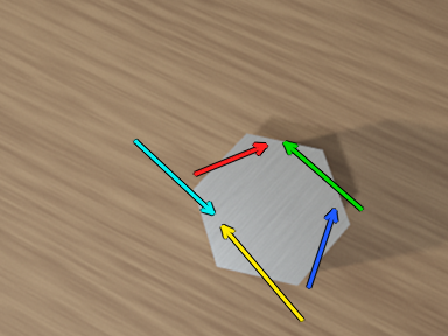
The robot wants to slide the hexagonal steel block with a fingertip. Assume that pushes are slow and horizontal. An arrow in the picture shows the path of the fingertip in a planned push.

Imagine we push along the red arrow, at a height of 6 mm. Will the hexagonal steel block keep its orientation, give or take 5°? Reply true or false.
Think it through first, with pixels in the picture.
The push goes from (195, 173) to (265, 145).
In the picture, it goes mostly right.
The center of mass is at (265, 211). Projected to the push's height, it's at (262, 214).
The push's line passes above the center of mass.
Pushing right, above the center of mass, turns it clockwise.
Answer: false
